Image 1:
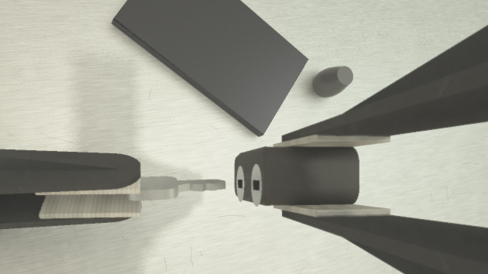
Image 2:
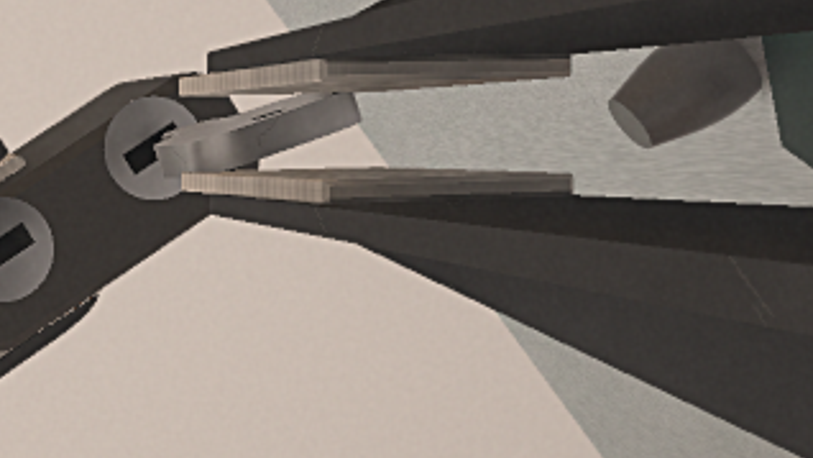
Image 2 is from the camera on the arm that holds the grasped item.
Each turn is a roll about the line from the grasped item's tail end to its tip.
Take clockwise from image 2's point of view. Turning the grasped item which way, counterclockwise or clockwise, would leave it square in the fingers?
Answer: Clockwise
